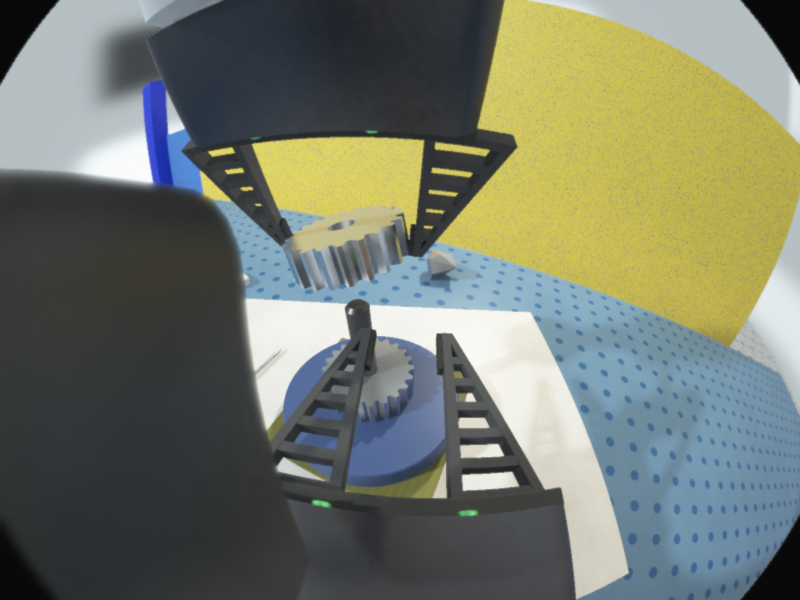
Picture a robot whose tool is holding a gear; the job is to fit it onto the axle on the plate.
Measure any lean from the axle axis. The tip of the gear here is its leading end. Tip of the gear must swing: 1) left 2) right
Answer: 1
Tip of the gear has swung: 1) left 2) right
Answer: 2
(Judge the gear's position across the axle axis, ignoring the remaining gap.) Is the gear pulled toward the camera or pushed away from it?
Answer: pushed
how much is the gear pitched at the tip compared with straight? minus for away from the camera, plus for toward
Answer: +3°
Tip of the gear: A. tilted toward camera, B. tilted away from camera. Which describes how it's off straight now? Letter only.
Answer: A
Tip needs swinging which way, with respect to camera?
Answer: Away from the camera.
